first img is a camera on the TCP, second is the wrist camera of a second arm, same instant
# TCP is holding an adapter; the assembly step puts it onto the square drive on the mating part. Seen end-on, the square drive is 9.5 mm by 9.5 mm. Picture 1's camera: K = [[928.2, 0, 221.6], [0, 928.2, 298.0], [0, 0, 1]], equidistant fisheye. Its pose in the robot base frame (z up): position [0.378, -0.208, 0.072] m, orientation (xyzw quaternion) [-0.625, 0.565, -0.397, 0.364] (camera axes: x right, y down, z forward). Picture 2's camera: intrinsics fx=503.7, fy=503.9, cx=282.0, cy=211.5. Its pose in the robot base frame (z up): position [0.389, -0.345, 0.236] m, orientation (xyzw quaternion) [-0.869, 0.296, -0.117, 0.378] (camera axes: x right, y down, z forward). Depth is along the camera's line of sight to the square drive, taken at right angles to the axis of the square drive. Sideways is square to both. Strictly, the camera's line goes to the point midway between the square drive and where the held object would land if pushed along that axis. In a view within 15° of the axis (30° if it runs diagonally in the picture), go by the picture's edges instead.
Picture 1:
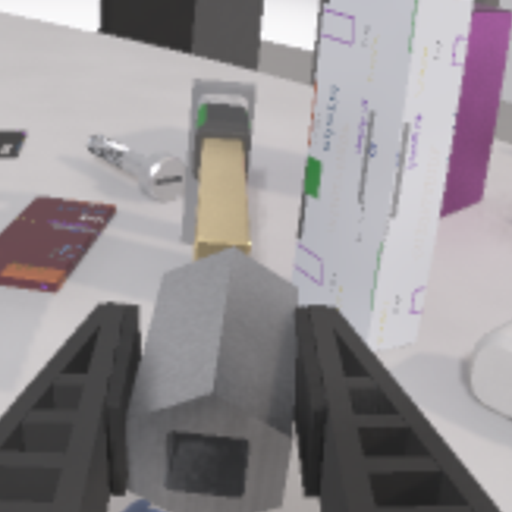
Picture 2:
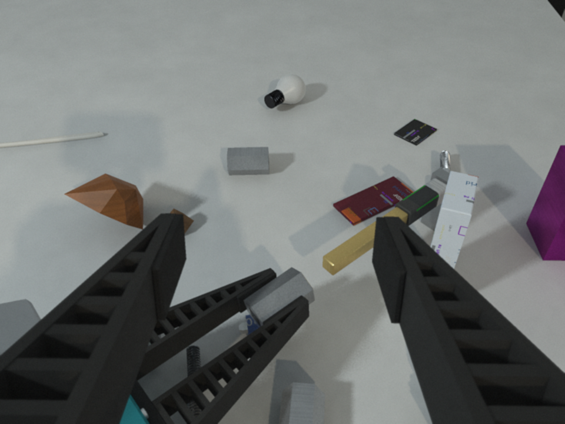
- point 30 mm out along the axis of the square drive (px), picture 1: (219, 351)
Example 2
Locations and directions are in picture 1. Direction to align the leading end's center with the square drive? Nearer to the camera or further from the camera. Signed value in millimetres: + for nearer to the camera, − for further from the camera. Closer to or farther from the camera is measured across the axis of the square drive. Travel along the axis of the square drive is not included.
-1.1
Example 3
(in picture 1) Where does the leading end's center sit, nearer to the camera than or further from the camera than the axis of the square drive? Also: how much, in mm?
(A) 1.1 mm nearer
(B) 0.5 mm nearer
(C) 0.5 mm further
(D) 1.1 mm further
A
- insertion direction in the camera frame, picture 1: [0.00, -0.42, 0.91]
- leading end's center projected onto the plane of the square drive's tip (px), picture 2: (328, 266)
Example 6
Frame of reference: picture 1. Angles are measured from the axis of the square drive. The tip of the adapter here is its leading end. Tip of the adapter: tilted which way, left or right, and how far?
5° to the right
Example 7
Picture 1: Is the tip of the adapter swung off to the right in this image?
Yes.
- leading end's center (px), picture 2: (303, 283)
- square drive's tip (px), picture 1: (220, 266)
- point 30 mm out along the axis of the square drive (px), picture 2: (288, 293)
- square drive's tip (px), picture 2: (327, 266)
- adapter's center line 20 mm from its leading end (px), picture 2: (274, 303)
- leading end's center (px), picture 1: (227, 311)
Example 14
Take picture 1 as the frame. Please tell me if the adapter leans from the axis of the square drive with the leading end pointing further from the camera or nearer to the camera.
nearer
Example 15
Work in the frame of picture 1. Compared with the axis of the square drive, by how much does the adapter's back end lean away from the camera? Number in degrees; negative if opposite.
8
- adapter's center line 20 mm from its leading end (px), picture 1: (215, 396)
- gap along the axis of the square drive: 19.5 mm
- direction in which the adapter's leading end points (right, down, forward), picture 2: [0.80, -0.52, 0.31]
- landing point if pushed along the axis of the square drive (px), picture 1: (227, 260)
